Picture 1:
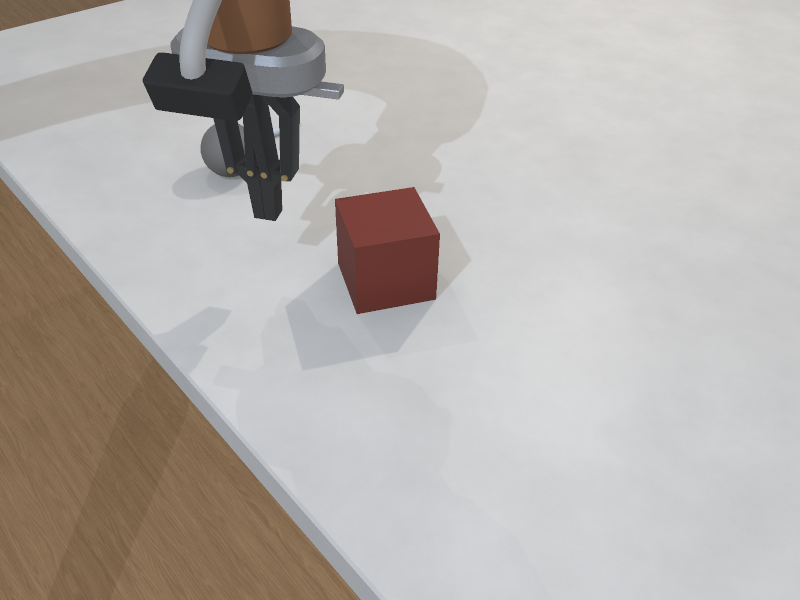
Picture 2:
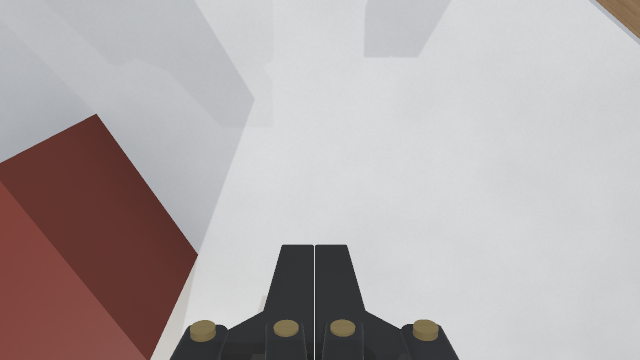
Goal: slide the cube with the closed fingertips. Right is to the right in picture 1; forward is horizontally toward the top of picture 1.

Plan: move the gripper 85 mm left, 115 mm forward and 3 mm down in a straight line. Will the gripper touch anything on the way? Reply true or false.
false
